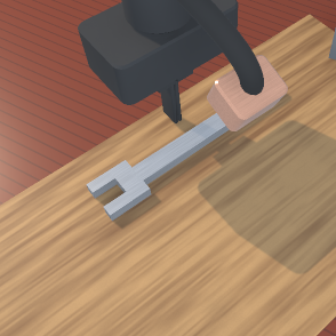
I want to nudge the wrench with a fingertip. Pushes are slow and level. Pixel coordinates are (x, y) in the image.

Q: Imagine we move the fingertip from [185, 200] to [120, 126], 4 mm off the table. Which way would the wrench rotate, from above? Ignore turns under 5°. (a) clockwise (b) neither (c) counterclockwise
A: a
